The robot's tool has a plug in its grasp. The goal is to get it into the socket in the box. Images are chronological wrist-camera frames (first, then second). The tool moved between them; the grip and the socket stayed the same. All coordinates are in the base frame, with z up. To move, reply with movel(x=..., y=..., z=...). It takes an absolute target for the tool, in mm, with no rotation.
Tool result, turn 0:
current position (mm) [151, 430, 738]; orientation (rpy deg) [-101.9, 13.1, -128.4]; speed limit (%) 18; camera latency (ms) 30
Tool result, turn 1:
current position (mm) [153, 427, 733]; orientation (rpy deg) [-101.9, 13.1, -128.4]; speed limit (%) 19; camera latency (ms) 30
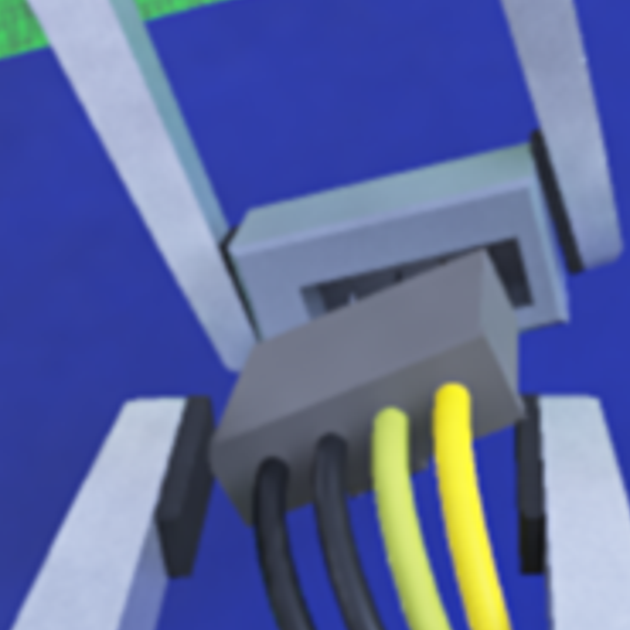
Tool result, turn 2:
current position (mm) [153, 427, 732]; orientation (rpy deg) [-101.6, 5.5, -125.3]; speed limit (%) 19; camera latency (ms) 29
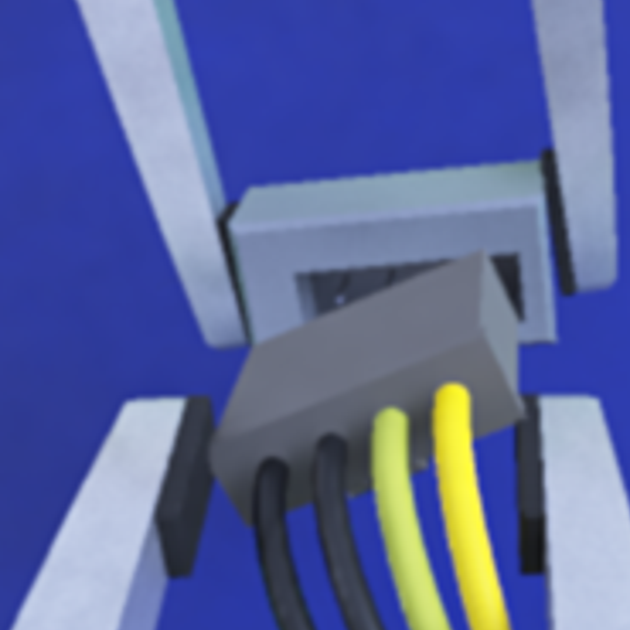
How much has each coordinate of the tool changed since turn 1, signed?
[0, 0, -1]

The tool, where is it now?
[153, 427, 732]
